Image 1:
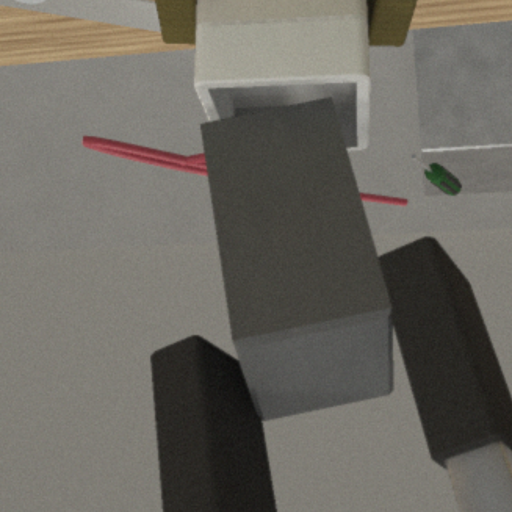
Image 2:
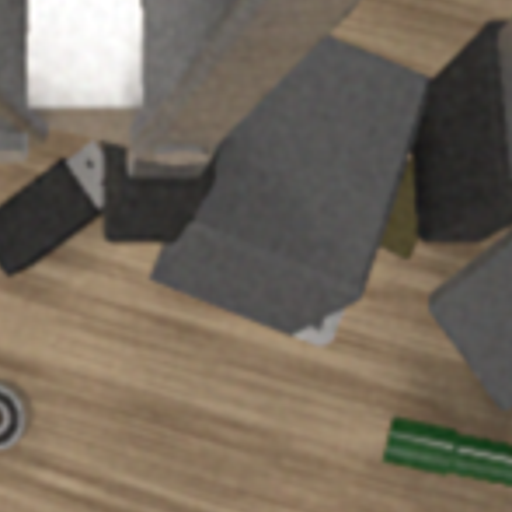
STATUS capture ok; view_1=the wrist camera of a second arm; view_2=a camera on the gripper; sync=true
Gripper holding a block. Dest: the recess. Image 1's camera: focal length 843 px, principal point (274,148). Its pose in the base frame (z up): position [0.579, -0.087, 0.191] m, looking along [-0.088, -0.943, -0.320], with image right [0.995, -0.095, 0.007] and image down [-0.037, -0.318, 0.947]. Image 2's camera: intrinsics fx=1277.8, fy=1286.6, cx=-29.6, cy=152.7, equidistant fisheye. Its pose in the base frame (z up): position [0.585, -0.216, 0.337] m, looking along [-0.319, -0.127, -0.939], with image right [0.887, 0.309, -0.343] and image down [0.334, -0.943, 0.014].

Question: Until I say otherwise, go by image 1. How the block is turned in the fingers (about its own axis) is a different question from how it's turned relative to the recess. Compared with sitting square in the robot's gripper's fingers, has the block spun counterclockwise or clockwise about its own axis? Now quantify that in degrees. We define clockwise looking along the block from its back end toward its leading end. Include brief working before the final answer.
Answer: Across its leading end, its midline runs from (218,169) to (330,147)
Square in the fingers, that would run from (226,181) to (324,134)
So it's rolled about 22° clockwise
Answer: clockwise, 22 degrees
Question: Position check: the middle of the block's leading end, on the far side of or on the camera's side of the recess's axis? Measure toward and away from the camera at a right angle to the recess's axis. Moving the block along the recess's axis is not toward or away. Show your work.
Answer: Leading end at (274,158), recess at (288,120)
Gap along the axis ≈ 6.5 mm
Pushed straight in, it lands at (274,126)
Its miss has a component of 5.7 px away from the camera
Scale that way ≈ 1.99 px/mm
Offset = 5.7 / 1.99 = 2.9 mm
Answer: far side
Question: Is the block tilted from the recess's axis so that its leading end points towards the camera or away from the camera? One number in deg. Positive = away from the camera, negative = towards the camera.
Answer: 19
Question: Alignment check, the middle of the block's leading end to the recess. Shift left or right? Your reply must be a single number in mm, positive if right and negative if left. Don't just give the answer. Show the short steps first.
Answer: Leading end at (274,158), recess at (288,120)
Gap along the axis ≈ 6.5 mm
Pushed straight in, it lands at (274,126)
Its miss has a component of 14.5 px left
Scale that way ≈ 5.32 px/mm
Offset = 14.5 / 5.32 = 2.7 mm
Answer: 2.7
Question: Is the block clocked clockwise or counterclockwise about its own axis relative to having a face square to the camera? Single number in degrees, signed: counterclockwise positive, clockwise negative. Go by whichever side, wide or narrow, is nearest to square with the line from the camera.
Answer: -1
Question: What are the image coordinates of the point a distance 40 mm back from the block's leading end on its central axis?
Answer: (316,353)
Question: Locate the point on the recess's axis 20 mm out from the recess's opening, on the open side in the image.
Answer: (290,224)
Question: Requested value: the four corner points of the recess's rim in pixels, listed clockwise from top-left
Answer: (207,88), (356,81), (357,147), (233,151)
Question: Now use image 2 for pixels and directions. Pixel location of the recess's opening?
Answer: (280,208)
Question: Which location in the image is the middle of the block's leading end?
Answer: (252,219)
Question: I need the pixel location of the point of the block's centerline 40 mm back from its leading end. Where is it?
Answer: (308,155)
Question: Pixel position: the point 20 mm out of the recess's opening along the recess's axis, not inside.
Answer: (266,212)
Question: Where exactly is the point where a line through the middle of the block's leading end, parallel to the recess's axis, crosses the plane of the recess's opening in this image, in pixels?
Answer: (257,217)
